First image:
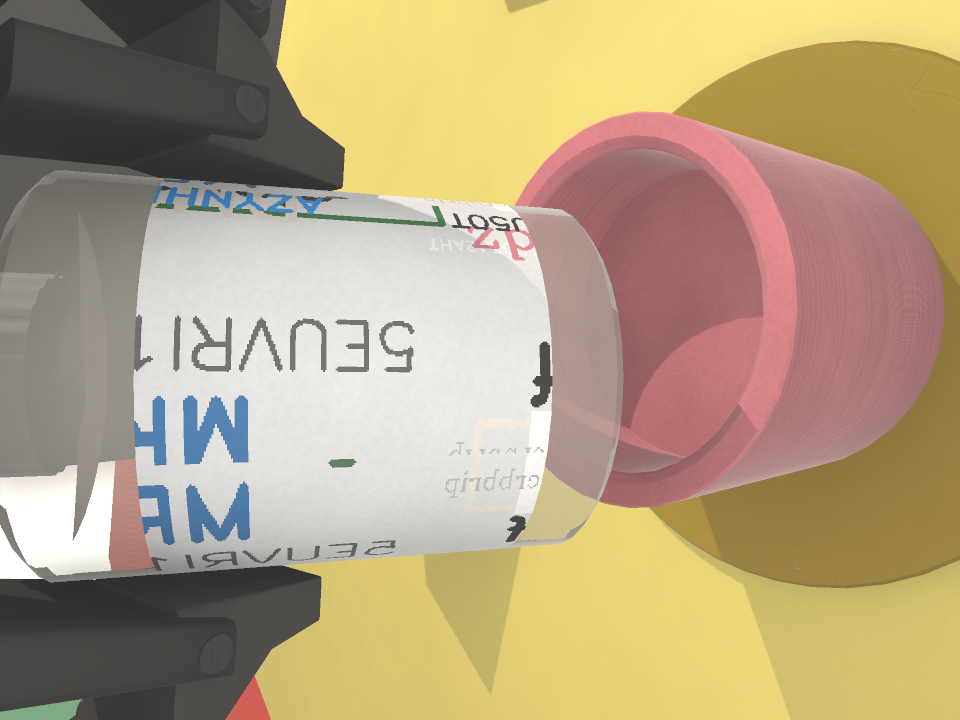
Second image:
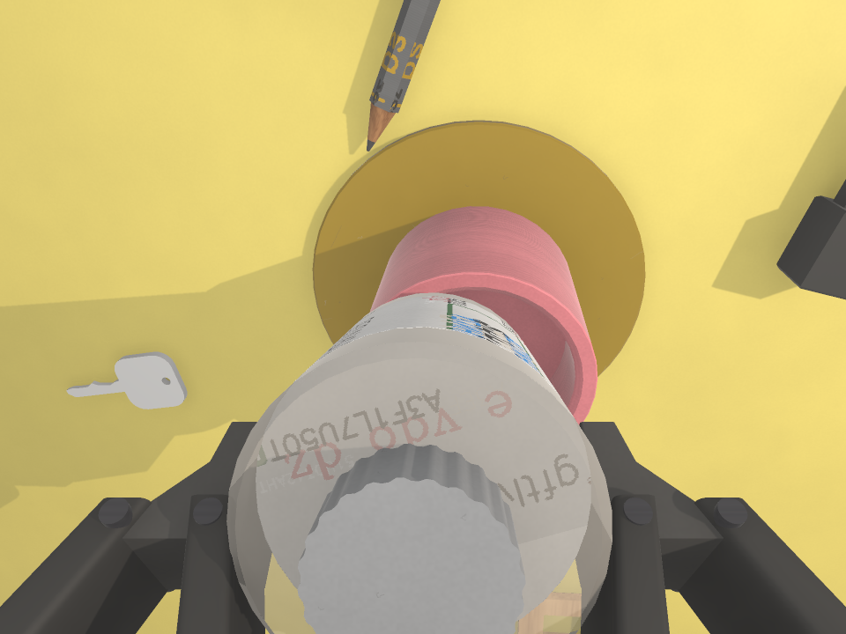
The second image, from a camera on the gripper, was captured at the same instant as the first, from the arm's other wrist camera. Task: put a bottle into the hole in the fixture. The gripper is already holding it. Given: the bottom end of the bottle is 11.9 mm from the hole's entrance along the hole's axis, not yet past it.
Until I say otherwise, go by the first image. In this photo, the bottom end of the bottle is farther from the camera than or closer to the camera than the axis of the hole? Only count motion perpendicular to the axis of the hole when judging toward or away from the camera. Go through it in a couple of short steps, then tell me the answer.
The first image: leading end at [549, 375], hole at [606, 313]
The second image: leading end at [432, 396], hole at [472, 383]
Let g be the gap along the axis, d the offset away from the first image's camera, and s the offset downward in the first image
s ≈ 11.1 mm
In the first image it looks 9.6 mm out along the axis: 0.67 g + 0.74 d - 0.05 s = 9.6
In the second image it looks 4.0 mm out along the axis: 0.57 g - 0.82 d - 0.03 s = 4.0
Solving: g = 11.9 mm, d = 3.0 mm
Answer: farther
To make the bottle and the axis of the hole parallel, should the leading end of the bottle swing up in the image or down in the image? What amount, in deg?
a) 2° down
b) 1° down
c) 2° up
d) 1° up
c
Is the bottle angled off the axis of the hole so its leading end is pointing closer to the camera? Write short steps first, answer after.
If it were straight, the bottle would be seen about 47° from end-on
It's seen about 68° from end-on
Its tail end leans 68 - 47 = 21° farther from the camera, so its leading end points closer to the camera
Answer: yes
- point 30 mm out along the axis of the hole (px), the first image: [477, 310]
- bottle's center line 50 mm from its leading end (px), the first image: [254, 375]
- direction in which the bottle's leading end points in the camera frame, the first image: [0.96, 0.01, 0.28]
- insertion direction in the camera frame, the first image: [0.80, -0.03, 0.61]
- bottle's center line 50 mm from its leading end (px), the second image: [424, 466]
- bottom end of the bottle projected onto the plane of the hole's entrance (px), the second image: [435, 372]
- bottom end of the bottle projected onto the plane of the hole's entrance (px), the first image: [595, 372]
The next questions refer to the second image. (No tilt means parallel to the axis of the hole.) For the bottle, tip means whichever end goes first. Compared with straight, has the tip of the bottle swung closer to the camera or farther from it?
farther
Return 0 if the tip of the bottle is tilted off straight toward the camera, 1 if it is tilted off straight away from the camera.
1
